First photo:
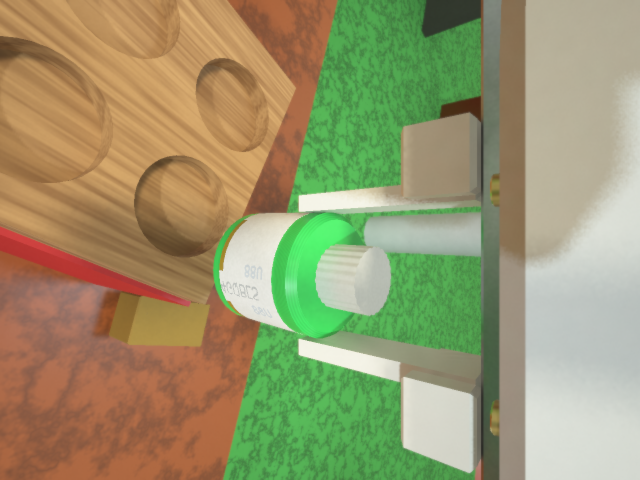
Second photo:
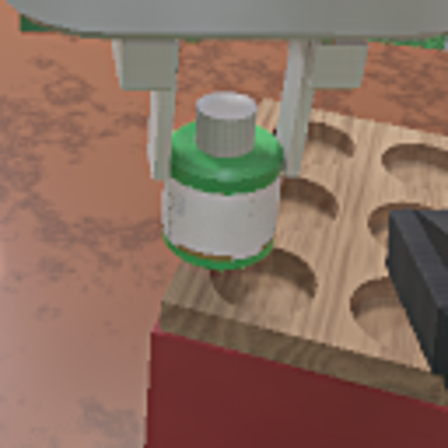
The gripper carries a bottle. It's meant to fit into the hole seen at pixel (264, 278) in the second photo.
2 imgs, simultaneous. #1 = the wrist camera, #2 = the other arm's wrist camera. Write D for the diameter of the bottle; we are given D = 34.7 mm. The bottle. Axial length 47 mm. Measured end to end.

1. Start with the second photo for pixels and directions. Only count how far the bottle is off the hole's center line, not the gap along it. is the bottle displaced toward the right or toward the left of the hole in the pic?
toward the left

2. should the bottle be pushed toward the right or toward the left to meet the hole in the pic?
toward the right

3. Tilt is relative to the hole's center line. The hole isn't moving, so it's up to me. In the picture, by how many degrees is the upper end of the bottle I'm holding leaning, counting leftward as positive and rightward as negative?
2°

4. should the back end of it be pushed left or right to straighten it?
right

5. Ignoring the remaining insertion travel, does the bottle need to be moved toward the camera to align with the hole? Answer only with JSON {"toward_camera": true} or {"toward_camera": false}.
{"toward_camera": false}

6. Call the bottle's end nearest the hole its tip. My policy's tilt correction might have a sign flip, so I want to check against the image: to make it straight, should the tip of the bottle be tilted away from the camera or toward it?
The tip should be tilted away from the camera.

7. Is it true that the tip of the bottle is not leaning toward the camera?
No
